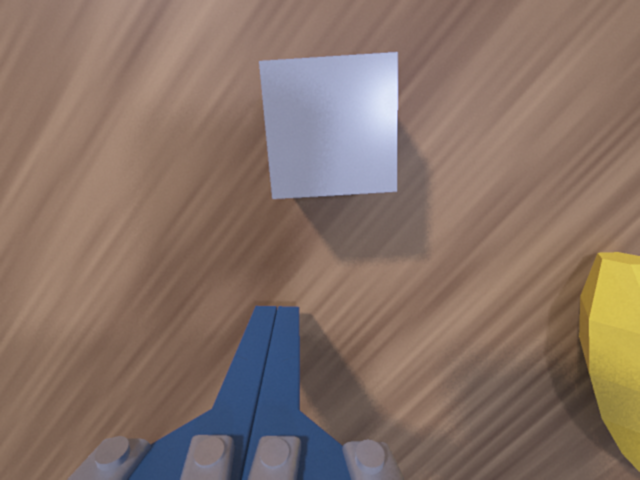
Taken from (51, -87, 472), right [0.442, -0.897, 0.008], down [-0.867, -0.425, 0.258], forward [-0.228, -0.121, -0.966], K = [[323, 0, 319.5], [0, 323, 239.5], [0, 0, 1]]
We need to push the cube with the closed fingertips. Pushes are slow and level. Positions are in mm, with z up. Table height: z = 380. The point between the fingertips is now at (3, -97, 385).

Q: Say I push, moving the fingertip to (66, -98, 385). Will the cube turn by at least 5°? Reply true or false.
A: true

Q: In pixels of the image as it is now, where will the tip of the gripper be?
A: (382, 121)

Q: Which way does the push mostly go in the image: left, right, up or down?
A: up

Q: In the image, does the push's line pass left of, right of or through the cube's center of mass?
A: Right of it

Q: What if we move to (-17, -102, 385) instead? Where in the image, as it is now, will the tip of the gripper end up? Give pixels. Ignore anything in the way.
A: (264, 377)

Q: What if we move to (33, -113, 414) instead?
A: (395, 303)
